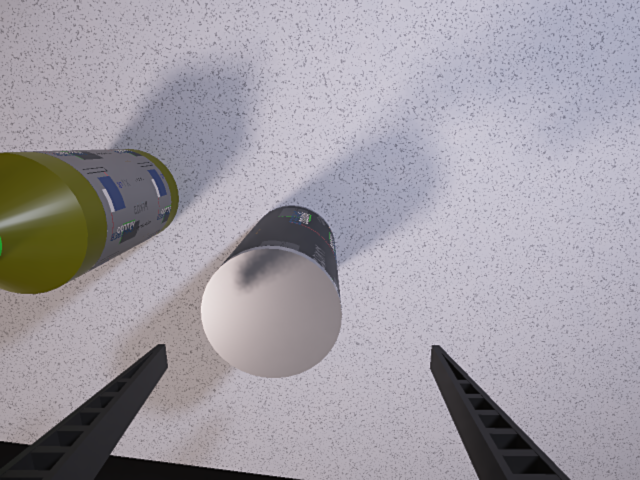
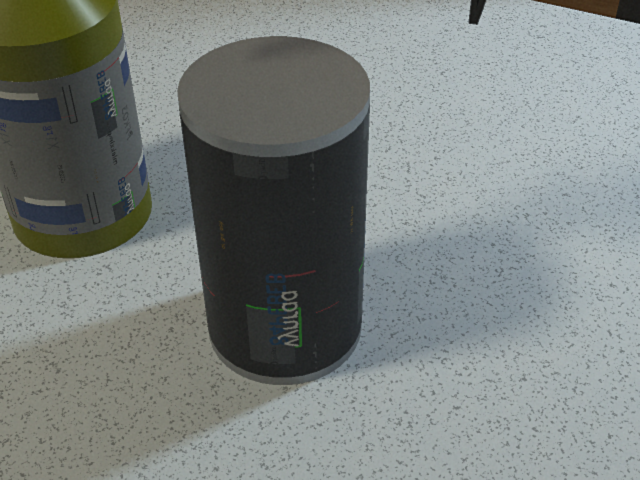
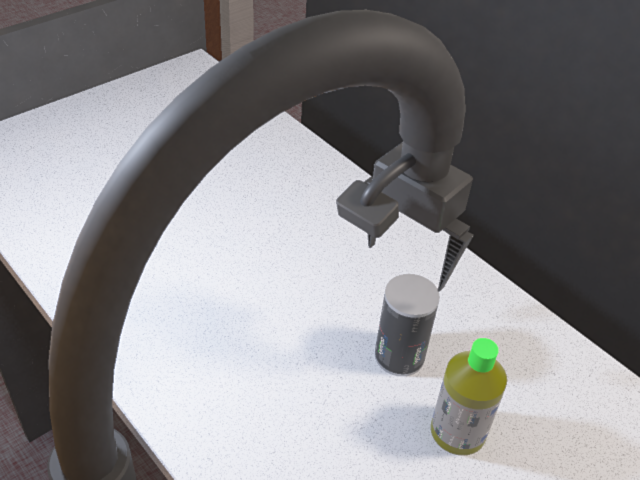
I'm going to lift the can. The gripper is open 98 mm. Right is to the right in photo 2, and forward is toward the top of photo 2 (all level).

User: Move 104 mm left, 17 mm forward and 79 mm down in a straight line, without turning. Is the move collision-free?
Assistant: No
